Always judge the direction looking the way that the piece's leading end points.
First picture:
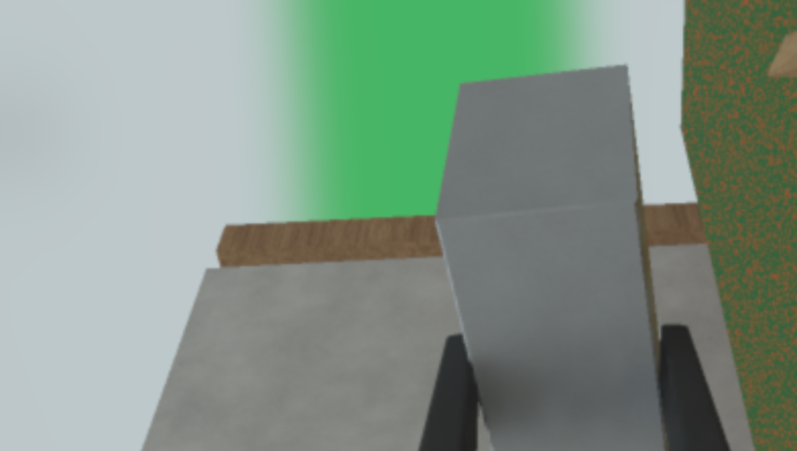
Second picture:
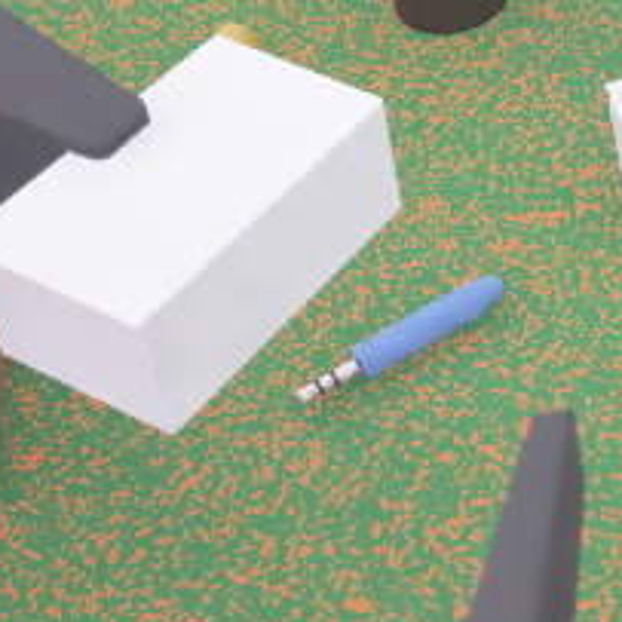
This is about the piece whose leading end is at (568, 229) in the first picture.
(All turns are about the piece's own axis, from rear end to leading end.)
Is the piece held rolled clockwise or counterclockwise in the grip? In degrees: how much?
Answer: 6° counterclockwise
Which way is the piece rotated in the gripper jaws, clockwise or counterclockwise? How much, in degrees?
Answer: 6° counterclockwise
